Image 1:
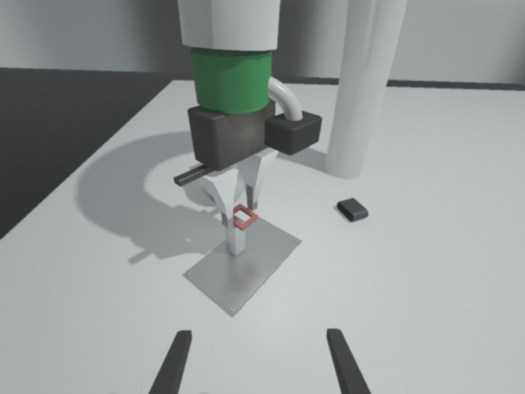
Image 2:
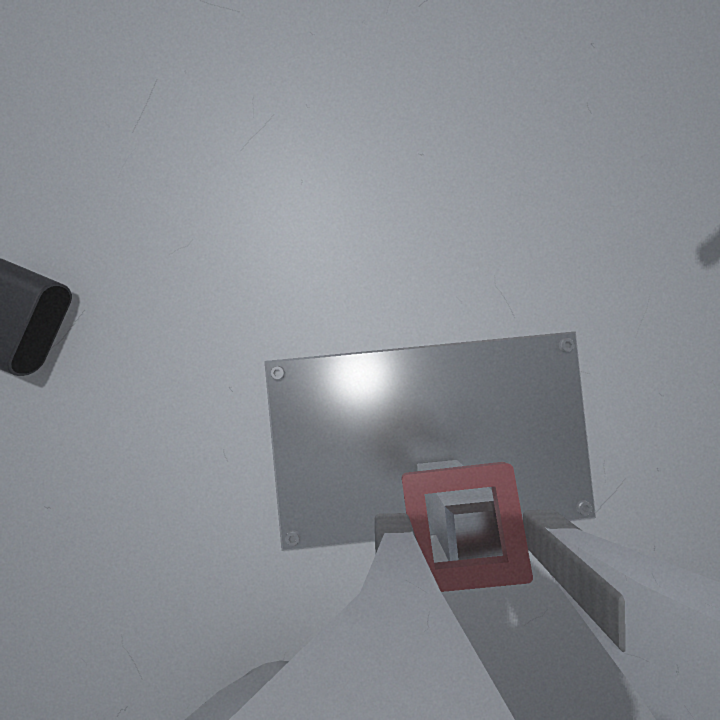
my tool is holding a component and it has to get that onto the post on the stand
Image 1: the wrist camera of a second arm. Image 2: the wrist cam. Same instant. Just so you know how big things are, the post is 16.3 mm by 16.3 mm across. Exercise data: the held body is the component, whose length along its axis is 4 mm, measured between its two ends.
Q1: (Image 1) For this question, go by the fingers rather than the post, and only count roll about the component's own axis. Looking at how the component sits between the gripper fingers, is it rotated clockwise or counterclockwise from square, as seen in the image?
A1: Counterclockwise
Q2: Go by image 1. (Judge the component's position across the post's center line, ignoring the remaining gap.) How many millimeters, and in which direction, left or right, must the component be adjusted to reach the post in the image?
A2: 7 mm, left
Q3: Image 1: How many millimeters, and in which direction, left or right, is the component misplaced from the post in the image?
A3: 7 mm, right
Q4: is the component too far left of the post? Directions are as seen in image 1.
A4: no
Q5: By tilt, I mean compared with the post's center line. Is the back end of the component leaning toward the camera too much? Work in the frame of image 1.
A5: Yes
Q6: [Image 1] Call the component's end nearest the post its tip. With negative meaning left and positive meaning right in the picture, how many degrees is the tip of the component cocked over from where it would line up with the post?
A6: -8.3°
